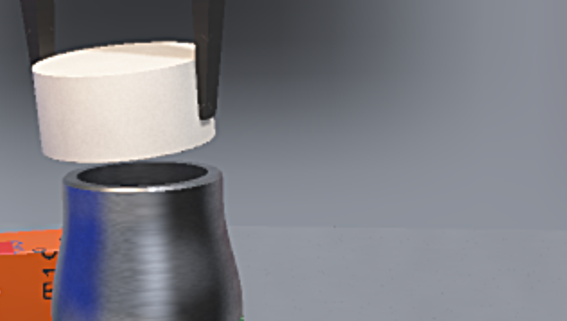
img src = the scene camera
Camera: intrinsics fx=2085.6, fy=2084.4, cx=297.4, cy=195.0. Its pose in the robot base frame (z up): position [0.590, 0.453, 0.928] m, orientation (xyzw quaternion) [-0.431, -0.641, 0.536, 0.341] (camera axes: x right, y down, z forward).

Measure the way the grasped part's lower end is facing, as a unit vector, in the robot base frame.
[-0.07, 0.04, -1.00]
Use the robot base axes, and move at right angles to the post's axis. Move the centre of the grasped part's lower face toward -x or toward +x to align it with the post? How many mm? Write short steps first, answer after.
Move to the right ≈ 3.8 mm, along [-0.47, 0.88, 0.00]
Move further from the camera ≈ -3.4 mm, along [-0.88, -0.47, 0.00]
x: 3.8 × -0.47 + -3.4 × -0.88 = 1.2 mm
Final answer: +x, 1.2 mm
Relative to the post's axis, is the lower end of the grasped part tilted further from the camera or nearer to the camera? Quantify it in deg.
Further, 3°
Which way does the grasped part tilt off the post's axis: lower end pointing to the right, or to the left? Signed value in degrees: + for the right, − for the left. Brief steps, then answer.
Lower end at (129,142)
20 mm back along its center line: (122,80)
If it were straight, that would be at (126,80)
The difference has a component of 4.3 px to the left
At about 3.17 px/mm, that's 4.3 / 3.17 = 1.4 mm
Its tail end leans asin(1.4 / 20) = 4° that way, so its lower end points to the right
Final answer: 4
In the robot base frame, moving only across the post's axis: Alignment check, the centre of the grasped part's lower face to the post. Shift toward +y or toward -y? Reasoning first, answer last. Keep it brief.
Move to the right ≈ 3.8 mm, along [-0.47, 0.88, 0.00]
Move further from the camera ≈ -3.4 mm, along [-0.88, -0.47, 0.00]
y: 3.8 × 0.88 + -3.4 × -0.47 = 4.9 mm
Final answer: +y
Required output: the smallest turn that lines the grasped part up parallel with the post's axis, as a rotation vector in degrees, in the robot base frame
[-2, -4, 0]
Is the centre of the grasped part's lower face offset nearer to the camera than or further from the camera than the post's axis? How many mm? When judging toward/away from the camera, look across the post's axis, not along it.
Can't tell exactly from this view: probably between 3.0 mm nearer and 10.0 mm further. A closer look or another angle would help.
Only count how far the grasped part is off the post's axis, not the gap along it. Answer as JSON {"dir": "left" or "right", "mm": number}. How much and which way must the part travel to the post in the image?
{"dir": "right", "mm": 3.8}
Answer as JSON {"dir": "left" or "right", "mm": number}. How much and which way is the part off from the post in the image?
{"dir": "left", "mm": 3.8}
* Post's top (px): (142,173)
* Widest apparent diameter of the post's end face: 155 px
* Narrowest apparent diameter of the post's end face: 28 px
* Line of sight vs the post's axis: 80°
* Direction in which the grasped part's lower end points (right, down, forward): [0.09, 0.97, 0.24]
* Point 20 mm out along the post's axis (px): (139,111)
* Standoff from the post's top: 9.7 mm
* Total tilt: 5°
